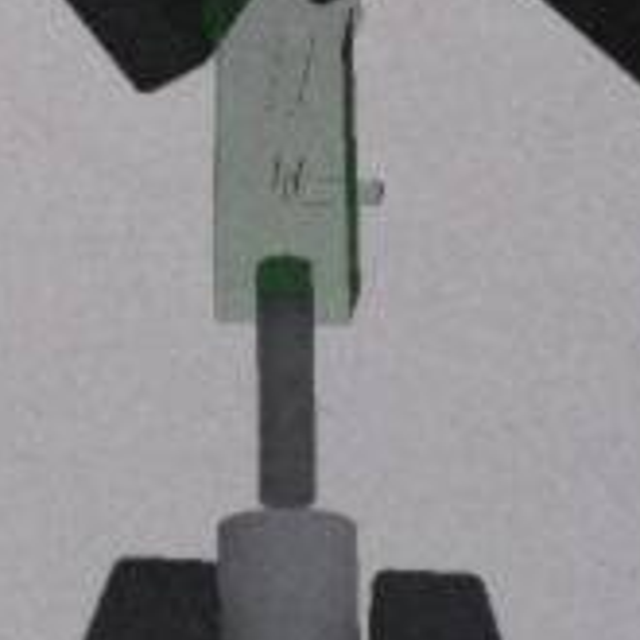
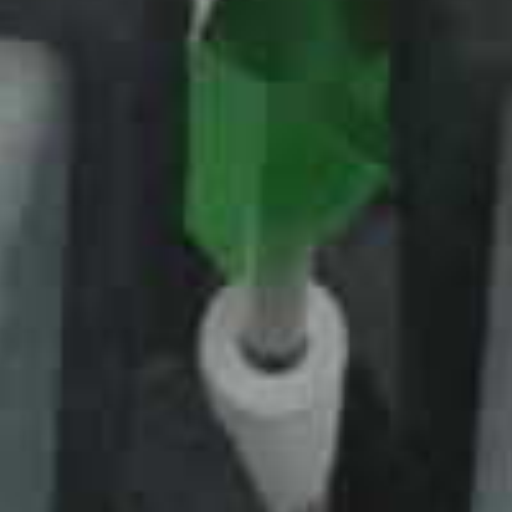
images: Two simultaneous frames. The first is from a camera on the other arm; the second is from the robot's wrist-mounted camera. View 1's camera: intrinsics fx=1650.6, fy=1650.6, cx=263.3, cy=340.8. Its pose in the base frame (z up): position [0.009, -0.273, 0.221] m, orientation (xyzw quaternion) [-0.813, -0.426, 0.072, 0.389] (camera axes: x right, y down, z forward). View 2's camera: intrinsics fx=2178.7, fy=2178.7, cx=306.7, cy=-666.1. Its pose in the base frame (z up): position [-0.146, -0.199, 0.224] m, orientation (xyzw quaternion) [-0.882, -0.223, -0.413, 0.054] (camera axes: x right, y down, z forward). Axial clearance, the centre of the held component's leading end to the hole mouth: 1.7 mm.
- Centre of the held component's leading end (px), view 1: (287, 501)
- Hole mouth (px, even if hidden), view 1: (286, 527)
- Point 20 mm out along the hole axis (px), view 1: (283, 237)
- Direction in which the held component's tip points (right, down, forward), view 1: [0.00, 0.92, -0.38]
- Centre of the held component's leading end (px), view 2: (275, 326)
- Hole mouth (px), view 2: (273, 339)
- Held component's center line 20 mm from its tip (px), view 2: (286, 148)
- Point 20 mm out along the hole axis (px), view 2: (284, 166)
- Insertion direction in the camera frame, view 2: [-0.04, 0.77, 0.64]
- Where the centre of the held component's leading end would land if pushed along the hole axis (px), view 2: (274, 340)
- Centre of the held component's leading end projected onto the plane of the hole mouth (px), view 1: (287, 527)
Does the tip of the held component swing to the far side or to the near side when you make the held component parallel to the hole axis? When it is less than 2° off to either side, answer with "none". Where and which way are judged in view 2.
none
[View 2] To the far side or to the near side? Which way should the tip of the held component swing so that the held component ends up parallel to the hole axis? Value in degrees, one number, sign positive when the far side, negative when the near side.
0
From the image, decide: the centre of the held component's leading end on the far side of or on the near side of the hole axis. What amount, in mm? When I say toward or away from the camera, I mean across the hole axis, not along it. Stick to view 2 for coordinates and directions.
0 mm
